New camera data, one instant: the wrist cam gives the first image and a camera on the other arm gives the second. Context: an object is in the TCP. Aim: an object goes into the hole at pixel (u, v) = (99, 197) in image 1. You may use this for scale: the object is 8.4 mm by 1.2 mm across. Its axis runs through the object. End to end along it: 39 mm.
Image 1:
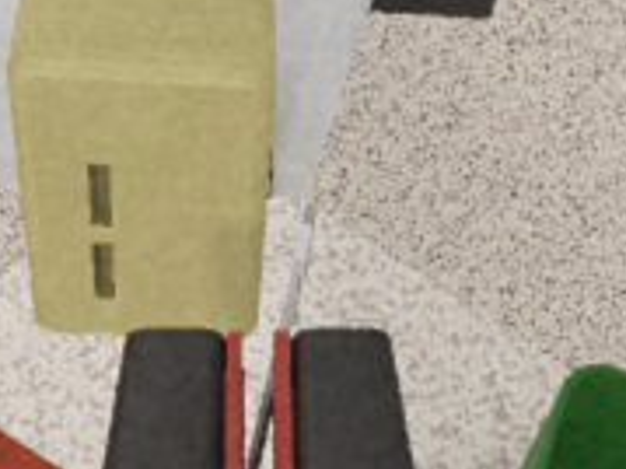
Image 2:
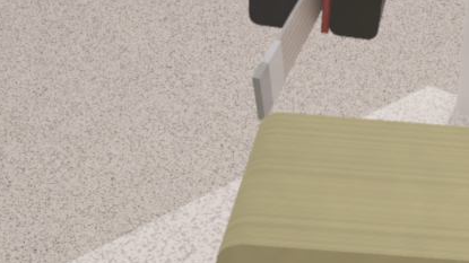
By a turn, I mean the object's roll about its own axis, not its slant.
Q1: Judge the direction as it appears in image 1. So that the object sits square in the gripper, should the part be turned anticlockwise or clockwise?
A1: anticlockwise
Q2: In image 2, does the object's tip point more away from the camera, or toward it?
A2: toward
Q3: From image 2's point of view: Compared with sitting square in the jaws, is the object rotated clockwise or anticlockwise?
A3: anticlockwise
